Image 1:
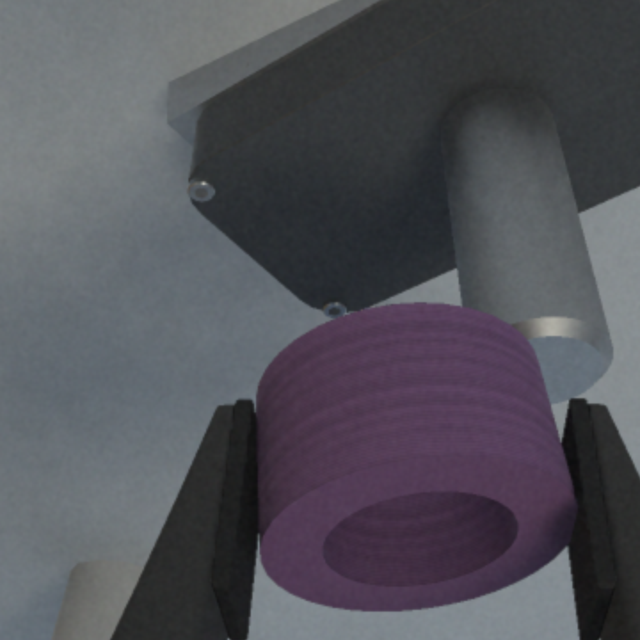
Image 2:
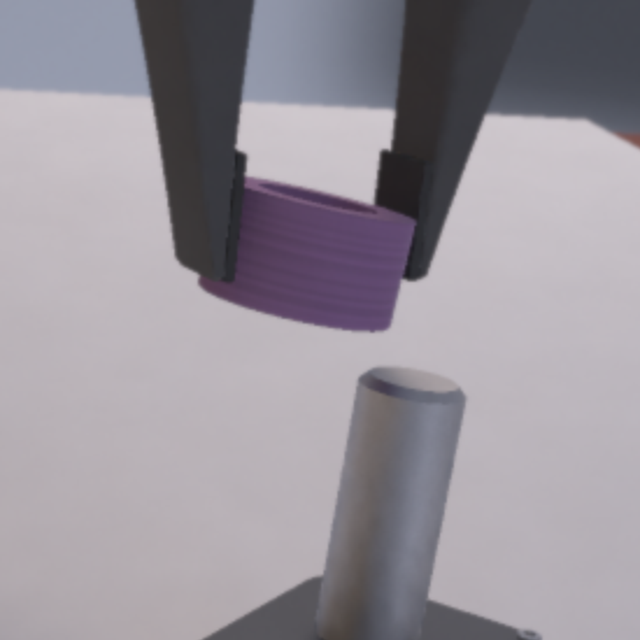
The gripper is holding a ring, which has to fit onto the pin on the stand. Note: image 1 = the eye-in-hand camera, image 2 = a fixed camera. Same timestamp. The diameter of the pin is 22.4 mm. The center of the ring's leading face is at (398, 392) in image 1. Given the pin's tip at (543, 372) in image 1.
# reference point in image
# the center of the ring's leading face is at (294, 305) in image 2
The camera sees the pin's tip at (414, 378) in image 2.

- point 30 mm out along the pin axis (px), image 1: (579, 560)
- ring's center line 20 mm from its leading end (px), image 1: (419, 529)
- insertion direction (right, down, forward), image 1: [-0.04, -0.69, 0.72]
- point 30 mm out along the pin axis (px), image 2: (441, 233)
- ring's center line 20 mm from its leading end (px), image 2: (316, 206)
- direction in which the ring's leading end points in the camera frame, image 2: [-0.23, 0.95, 0.20]
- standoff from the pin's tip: 1.1 cm
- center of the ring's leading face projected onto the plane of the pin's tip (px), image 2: (285, 358)
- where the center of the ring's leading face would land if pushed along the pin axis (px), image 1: (394, 327)
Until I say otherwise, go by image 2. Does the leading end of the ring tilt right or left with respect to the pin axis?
left
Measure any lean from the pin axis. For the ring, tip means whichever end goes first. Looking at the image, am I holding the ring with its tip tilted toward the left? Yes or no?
Yes
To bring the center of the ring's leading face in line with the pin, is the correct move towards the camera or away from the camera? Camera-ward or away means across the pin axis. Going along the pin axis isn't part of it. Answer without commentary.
away
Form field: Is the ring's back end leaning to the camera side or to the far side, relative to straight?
The back end leans 2° to the far side.
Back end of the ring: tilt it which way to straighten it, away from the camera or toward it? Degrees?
Toward the camera, 2°
